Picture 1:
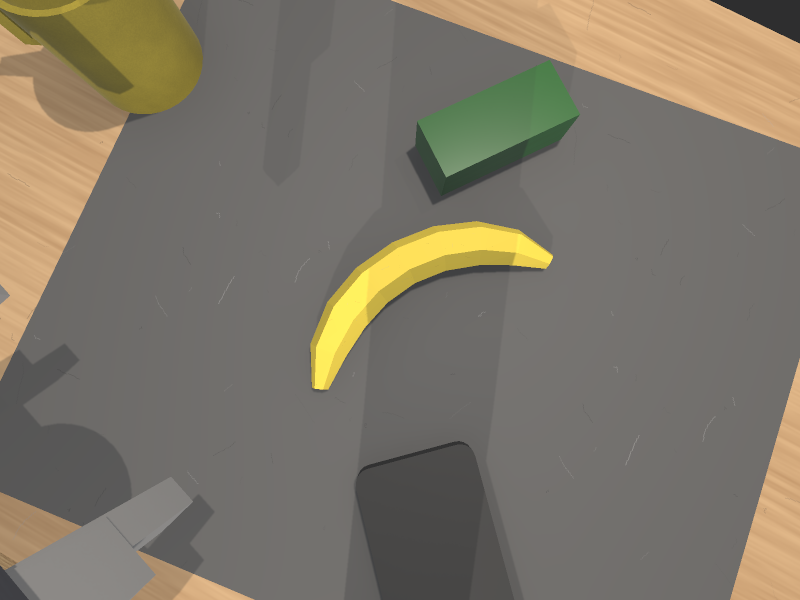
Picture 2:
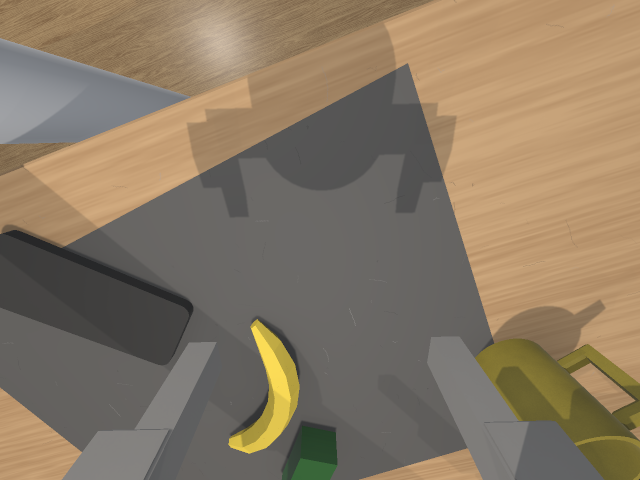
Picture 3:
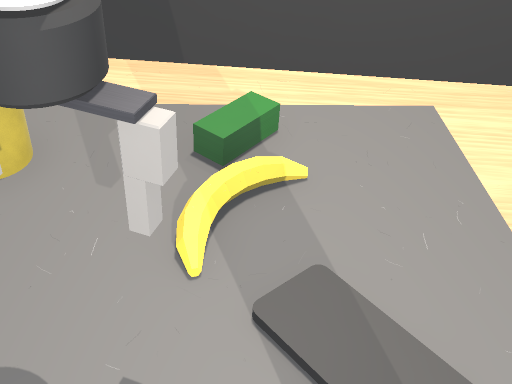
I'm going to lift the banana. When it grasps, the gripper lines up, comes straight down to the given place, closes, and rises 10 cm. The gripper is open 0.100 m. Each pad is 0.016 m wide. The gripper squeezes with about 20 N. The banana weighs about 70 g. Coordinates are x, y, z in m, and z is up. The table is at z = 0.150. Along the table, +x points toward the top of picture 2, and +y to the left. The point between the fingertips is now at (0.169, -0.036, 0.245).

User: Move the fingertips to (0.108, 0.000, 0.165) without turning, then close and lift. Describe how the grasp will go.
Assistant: It slips out as the fingers close.

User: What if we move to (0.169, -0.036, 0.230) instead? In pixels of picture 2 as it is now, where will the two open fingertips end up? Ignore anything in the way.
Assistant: (230, 331) and (417, 327)

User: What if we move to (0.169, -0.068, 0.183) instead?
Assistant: (298, 285) and (440, 281)

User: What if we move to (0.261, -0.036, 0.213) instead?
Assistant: (217, 148) and (431, 143)
